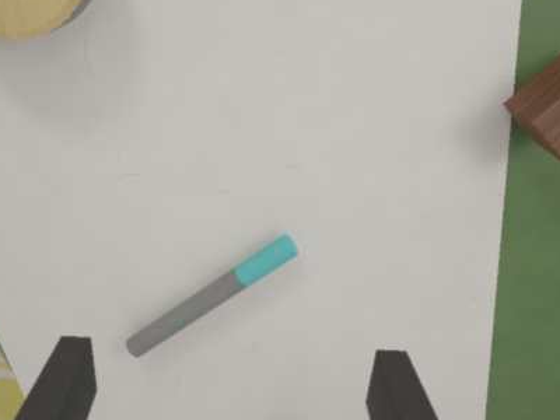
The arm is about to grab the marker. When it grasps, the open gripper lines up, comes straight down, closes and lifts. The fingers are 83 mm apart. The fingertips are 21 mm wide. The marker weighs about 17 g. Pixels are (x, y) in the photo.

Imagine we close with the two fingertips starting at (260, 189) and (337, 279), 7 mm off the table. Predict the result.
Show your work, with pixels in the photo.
Way in: clear.
The fingers overlap it by 10 mm from their tips.
Width at the pads: 15 mm
Once gripped, the pads press on it head-on.
Weight: about 17 g
Center of mass: (208, 298), 69 mm horizontally from the middle of where it's gripped
The pads can hold that.
Answer: It's held firmly, and lifts cleanly.
